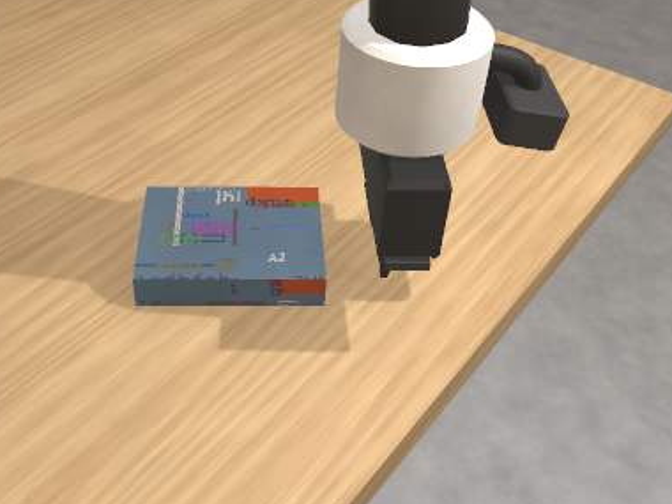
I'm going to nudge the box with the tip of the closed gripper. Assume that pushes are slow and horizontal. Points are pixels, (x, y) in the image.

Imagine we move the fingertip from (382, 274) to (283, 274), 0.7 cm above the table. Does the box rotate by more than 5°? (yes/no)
yes

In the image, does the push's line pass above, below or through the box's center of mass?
Below it
